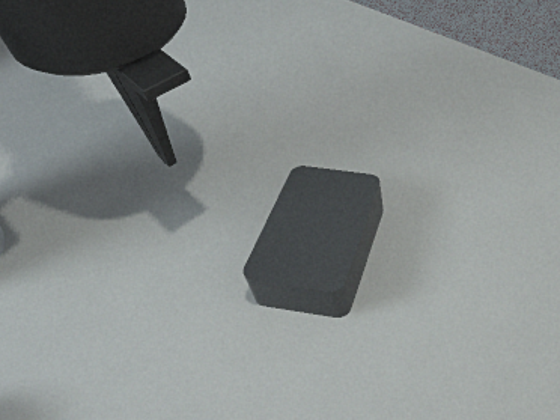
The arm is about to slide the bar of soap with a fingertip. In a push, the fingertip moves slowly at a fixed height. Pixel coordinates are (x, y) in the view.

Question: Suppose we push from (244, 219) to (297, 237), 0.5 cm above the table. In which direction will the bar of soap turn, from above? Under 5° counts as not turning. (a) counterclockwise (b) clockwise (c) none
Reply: c
